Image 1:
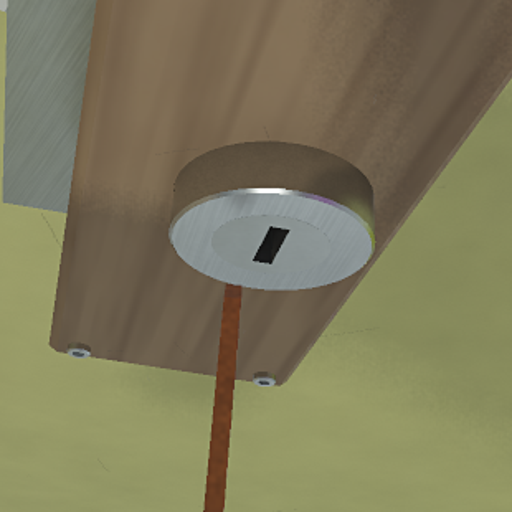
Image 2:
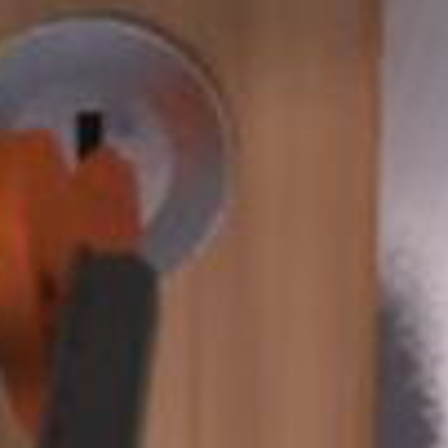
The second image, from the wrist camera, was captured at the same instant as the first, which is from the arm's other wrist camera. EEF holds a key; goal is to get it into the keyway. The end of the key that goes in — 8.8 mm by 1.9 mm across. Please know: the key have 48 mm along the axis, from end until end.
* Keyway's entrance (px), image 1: (270, 245)
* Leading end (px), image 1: (233, 289)
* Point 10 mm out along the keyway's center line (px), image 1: (267, 321)
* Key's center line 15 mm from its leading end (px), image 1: (222, 415)
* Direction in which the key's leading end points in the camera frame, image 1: [0.11, -0.81, 0.57]
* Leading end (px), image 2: (125, 177)
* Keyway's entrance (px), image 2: (89, 162)
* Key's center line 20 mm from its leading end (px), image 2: (89, 224)
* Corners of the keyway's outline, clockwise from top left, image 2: (74, 109), (103, 110), (103, 213), (75, 213)
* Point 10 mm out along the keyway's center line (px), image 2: (69, 186)
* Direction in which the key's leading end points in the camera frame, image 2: [-0.02, -0.14, 0.99]
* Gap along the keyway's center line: 6.6 mm
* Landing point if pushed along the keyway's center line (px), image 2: (136, 162)
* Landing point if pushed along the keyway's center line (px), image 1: (237, 240)
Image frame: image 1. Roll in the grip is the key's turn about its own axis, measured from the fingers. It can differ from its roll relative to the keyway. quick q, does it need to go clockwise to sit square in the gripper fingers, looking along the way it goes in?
yes
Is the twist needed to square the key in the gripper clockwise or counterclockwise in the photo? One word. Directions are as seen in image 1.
clockwise
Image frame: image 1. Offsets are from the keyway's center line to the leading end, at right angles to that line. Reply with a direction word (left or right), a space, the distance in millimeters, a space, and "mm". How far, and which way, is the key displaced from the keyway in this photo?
left 4.1 mm
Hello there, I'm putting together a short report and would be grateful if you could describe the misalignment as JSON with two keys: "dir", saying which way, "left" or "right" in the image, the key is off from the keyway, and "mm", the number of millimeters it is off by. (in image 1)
{"dir": "left", "mm": 4.1}
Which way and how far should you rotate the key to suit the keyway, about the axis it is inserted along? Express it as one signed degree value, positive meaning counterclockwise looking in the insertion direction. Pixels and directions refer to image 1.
-11.0°
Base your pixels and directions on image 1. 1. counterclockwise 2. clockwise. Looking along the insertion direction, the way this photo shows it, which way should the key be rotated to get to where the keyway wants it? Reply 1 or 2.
2
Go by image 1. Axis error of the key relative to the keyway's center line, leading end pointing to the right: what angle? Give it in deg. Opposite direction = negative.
1.1
